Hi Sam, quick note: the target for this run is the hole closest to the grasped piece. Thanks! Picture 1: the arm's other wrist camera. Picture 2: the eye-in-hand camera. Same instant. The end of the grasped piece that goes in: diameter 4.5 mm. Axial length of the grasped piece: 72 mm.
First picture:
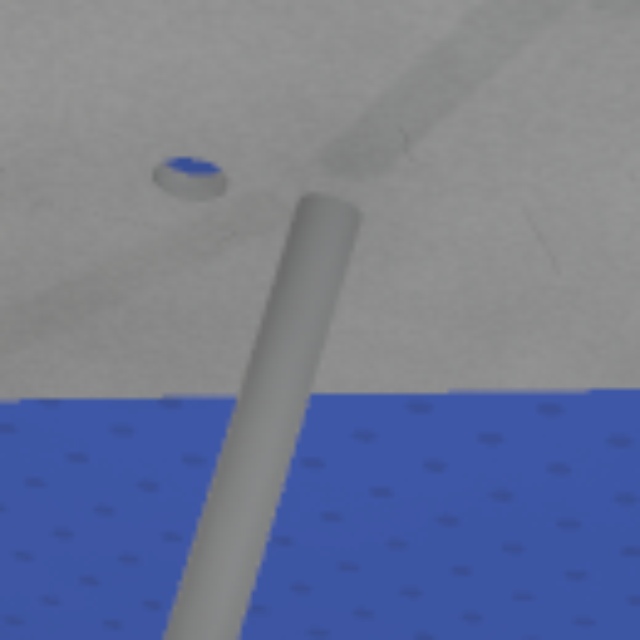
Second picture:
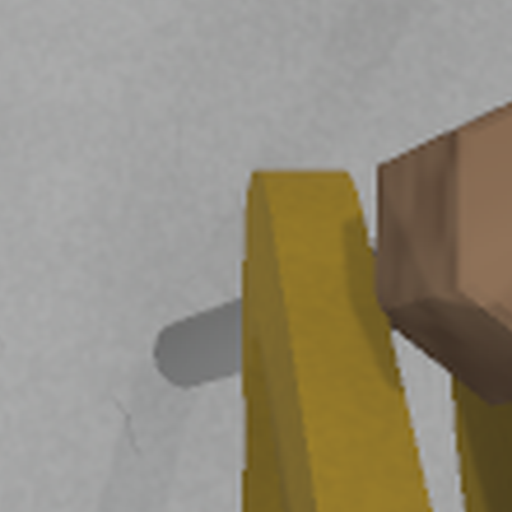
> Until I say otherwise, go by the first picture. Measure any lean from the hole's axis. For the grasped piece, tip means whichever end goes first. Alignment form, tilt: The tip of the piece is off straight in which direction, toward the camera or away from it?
The tip is off straight by 6° toward the camera.

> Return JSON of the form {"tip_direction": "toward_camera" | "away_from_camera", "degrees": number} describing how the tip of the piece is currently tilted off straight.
{"tip_direction": "toward_camera", "degrees": 6}

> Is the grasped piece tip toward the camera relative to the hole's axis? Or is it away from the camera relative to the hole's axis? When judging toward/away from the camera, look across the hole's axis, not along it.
toward

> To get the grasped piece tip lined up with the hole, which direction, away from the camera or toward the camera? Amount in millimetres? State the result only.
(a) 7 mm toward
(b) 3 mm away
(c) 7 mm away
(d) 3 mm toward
b

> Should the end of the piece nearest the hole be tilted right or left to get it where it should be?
left

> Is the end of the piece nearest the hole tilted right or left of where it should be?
right
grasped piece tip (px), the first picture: (329, 210)
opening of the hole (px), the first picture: (191, 180)
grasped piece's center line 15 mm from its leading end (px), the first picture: (269, 412)
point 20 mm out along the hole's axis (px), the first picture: (151, 440)
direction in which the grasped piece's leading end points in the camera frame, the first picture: [0.29, -0.90, 0.32]
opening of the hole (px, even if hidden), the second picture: (302, 295)
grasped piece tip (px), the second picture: (184, 354)
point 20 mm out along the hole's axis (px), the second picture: (354, 299)
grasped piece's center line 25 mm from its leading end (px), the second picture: (288, 320)
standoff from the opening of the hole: 3 mm
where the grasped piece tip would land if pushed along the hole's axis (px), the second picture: (179, 352)
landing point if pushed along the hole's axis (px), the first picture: (334, 173)

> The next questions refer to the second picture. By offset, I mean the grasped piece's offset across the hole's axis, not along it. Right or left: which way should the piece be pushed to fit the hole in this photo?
It should be pushed to the right.

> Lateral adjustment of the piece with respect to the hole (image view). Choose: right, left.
Right

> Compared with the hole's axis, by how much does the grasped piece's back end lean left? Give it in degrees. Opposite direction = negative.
-8

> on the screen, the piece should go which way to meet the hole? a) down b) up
b
